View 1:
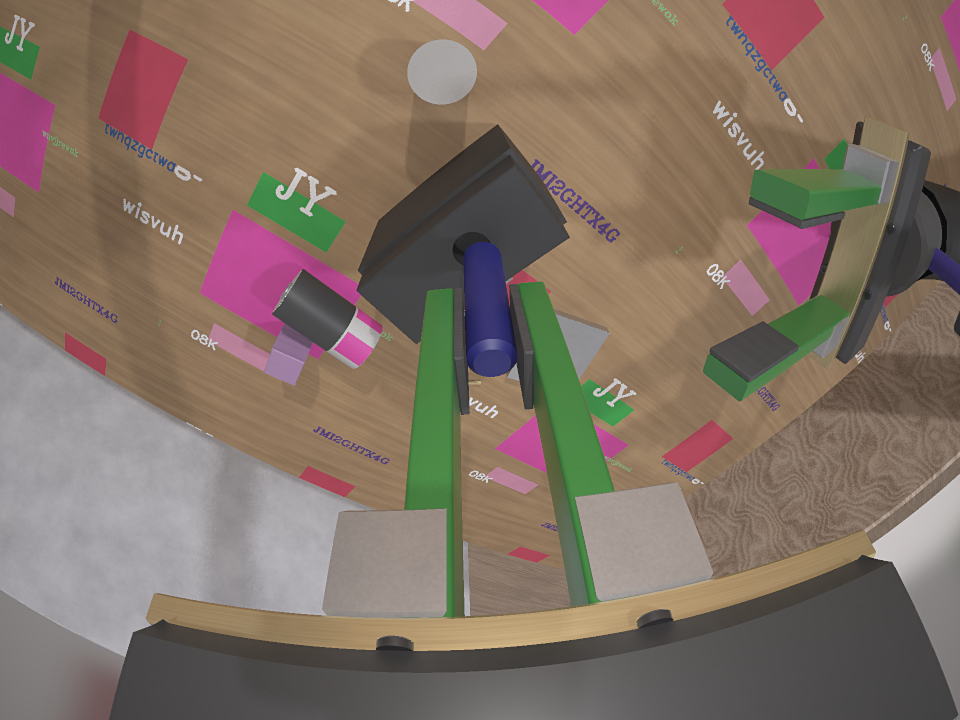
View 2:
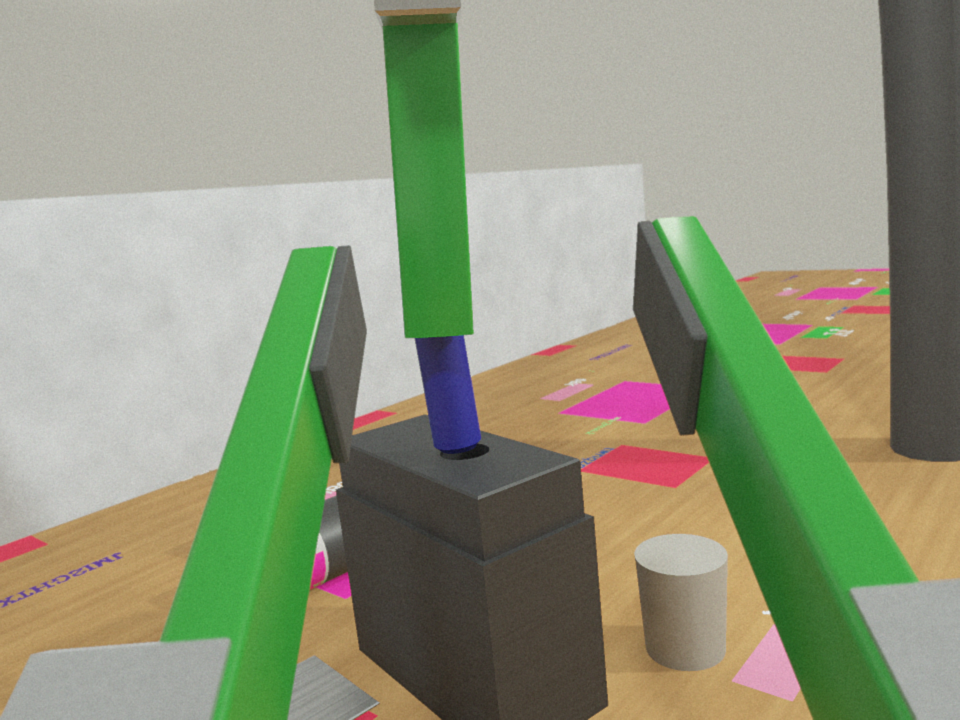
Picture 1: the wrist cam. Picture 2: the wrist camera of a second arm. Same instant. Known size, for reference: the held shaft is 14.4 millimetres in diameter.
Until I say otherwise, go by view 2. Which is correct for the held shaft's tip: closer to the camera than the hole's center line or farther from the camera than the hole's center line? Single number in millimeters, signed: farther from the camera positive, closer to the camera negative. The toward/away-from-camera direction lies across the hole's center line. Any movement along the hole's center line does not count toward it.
-3.6
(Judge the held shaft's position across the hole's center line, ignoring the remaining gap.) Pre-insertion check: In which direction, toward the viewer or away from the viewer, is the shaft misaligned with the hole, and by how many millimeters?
Toward the viewer, 3.6 mm
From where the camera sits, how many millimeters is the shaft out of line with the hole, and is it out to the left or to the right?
1.7 mm, to the left
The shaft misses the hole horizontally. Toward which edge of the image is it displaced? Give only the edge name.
left
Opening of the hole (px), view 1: [472, 249]
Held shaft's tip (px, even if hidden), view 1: [482, 255]
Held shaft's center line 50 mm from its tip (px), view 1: [490, 339]
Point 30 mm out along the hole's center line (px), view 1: [474, 288]
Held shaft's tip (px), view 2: [458, 447]
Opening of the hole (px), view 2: [464, 451]
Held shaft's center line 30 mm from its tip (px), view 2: [441, 350]
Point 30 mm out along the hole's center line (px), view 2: [454, 355]
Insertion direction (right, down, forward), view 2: [0.10, 0.97, 0.20]
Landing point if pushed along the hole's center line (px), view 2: [459, 455]
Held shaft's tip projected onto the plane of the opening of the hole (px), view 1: [481, 253]
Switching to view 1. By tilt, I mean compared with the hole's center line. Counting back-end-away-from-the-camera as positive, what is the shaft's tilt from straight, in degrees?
3 degrees
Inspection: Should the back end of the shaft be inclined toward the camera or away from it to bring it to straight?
The back end should be inclined 3° toward the camera.
